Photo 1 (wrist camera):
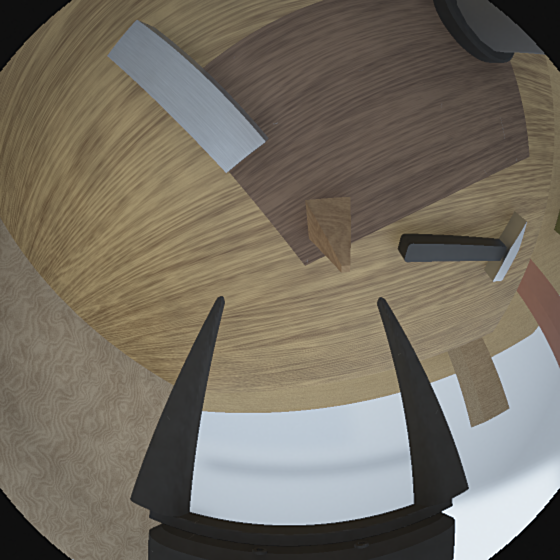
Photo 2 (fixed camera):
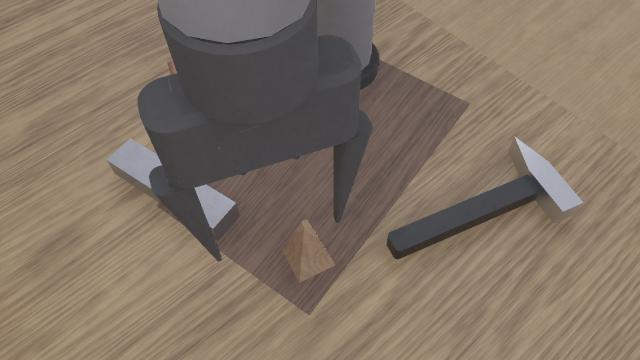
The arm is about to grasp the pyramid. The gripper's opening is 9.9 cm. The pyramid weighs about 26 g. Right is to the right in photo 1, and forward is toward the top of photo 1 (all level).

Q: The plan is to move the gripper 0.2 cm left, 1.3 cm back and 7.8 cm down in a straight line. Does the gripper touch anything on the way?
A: No
